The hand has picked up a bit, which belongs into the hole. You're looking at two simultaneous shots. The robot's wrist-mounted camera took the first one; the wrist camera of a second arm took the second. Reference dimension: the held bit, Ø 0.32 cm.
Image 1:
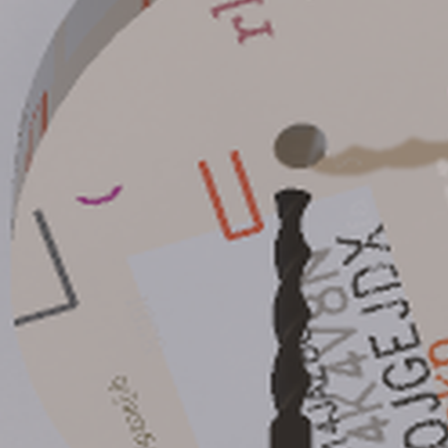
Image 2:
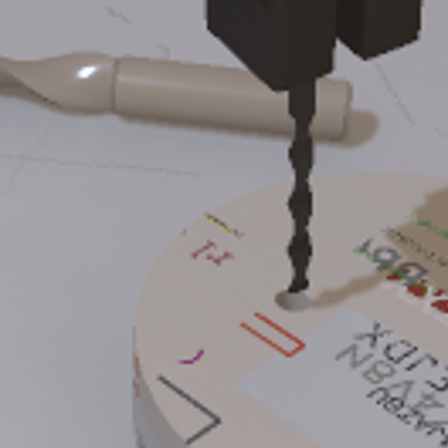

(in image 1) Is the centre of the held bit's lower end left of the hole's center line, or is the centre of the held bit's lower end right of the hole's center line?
Left
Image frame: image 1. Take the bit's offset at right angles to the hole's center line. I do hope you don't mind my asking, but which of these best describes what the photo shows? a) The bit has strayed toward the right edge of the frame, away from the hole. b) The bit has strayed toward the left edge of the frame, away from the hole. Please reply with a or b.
b
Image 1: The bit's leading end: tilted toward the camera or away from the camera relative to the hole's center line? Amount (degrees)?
Toward, 0.8 degrees
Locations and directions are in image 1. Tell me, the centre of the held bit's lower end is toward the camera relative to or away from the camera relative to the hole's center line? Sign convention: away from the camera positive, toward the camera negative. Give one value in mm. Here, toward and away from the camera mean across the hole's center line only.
2.0
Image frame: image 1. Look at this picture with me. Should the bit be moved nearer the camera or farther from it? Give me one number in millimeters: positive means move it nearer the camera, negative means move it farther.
+2.0 mm
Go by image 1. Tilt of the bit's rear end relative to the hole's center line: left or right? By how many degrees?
Left, 6.0 degrees
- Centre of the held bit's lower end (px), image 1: [293, 195]
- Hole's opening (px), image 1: [301, 147]
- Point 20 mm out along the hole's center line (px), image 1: [326, 284]
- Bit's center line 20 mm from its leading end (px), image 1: [292, 348]
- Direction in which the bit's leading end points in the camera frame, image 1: [0.00, -0.38, 0.93]
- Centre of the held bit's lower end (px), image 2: [298, 288]
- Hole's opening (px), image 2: [293, 300]
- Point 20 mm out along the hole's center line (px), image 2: [306, 177]
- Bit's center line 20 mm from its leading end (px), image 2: [300, 169]
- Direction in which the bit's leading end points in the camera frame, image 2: [0.06, 0.78, 0.63]
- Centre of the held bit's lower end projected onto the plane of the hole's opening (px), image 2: [295, 312]
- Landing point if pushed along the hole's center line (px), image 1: [289, 169]
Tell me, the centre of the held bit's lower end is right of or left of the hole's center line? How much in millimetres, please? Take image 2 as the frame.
Right, 0.5 mm
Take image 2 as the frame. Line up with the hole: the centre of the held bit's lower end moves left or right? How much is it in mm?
Left, 0.5 mm
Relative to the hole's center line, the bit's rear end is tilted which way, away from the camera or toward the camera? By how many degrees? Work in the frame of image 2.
Toward, 4.8 degrees
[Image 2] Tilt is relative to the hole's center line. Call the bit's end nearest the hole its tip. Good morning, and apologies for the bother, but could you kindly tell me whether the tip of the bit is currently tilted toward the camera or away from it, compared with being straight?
Away
